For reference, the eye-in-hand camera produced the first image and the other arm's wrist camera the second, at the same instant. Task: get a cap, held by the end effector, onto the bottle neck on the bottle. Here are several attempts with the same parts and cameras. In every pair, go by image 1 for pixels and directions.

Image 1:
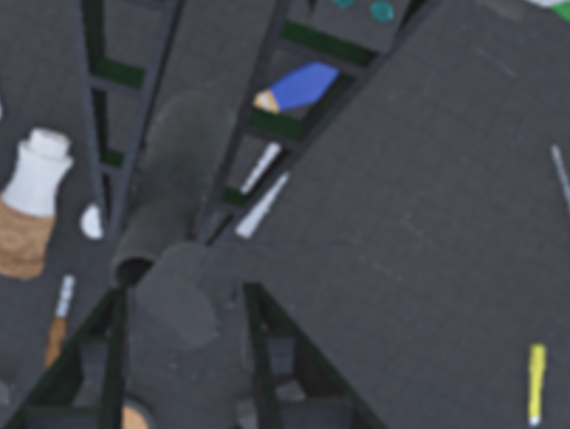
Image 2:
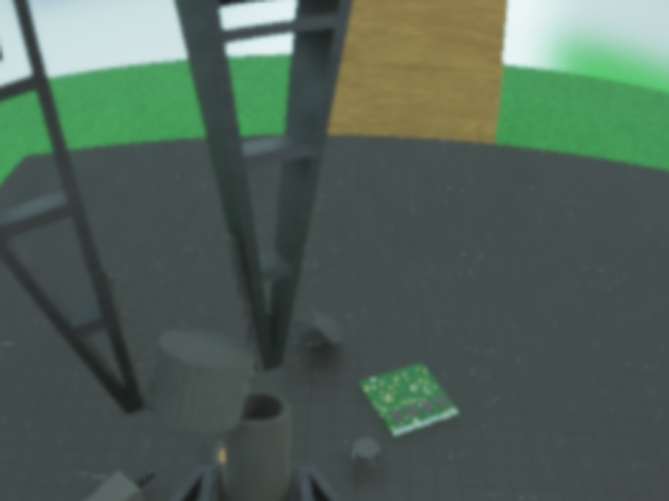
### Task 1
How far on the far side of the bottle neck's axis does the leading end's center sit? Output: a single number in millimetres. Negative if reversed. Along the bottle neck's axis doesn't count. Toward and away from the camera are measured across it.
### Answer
-7.5
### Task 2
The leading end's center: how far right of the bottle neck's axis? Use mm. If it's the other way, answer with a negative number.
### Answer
+12.7
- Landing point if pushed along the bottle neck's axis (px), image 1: (200, 270)

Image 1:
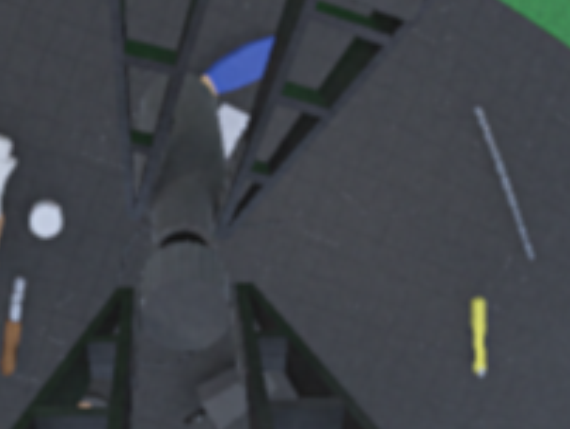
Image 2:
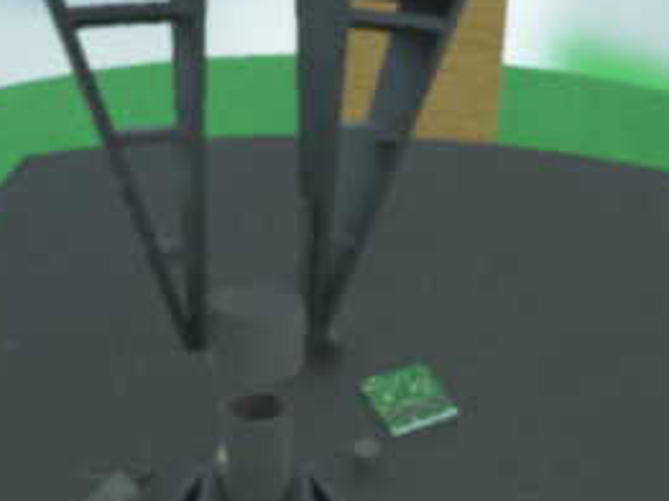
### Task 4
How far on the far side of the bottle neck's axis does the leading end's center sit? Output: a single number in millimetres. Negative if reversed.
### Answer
0.0
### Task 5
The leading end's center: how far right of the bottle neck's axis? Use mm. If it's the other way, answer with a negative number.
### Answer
0.0
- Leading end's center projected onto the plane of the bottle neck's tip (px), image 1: (184, 252)

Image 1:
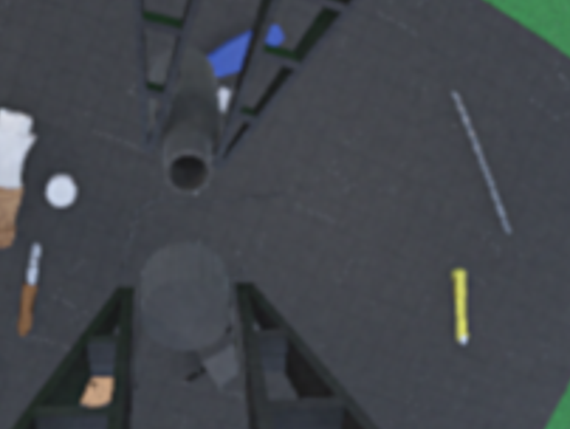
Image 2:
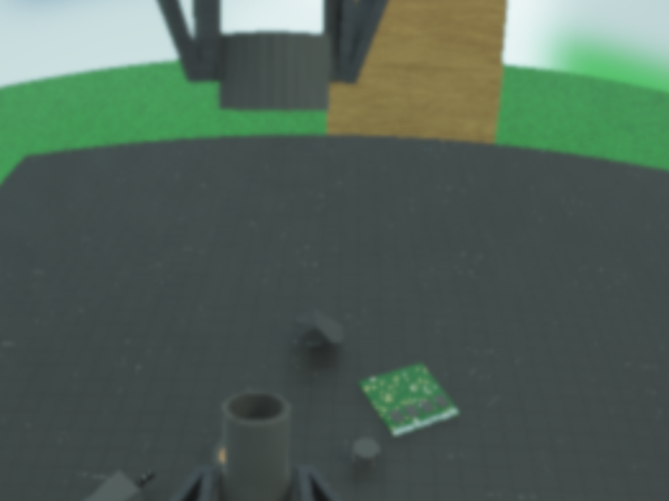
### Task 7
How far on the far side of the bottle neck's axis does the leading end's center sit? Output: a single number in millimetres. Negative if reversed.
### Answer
-4.2
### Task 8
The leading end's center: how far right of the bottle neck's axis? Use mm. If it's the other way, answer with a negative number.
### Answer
-2.0
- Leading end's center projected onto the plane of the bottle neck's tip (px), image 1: (181, 160)
